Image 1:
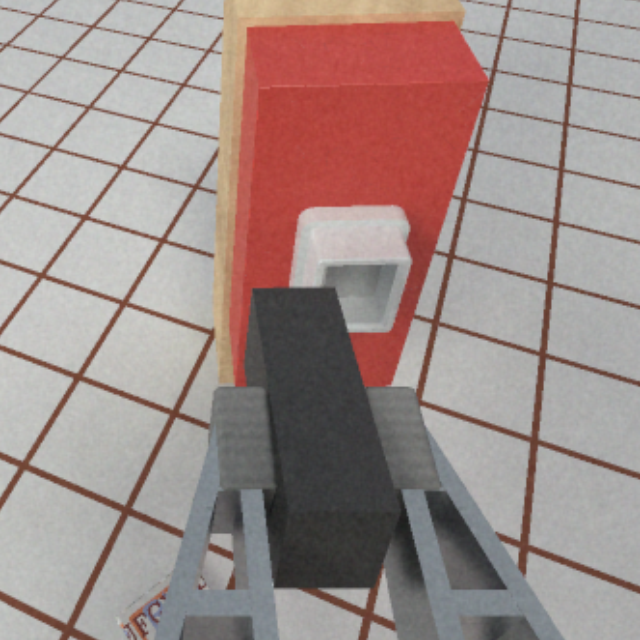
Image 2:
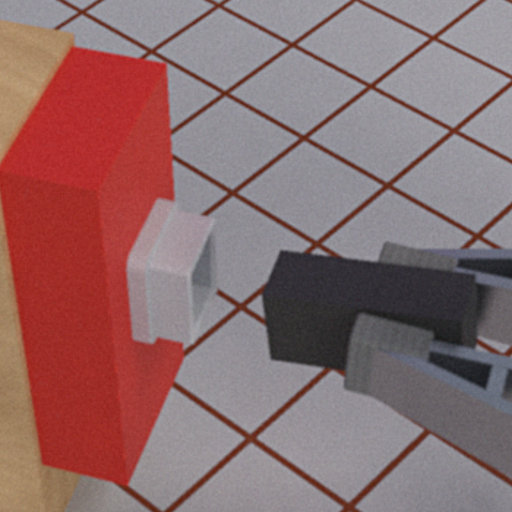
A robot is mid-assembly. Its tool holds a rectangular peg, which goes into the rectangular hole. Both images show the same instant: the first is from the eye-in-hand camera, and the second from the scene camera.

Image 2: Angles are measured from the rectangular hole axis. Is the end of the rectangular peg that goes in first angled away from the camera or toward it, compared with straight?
away

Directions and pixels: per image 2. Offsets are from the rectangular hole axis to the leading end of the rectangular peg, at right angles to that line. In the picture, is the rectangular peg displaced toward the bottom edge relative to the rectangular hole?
Yes

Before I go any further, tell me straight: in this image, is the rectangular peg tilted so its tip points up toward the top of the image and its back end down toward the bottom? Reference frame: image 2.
No

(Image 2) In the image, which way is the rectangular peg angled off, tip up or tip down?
Tip down

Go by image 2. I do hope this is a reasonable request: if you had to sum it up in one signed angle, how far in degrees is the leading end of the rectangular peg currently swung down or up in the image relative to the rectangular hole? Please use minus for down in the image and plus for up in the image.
-4°

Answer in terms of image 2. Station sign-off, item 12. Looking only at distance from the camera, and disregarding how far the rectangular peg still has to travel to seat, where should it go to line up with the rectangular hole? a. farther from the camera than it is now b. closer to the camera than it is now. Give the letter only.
a
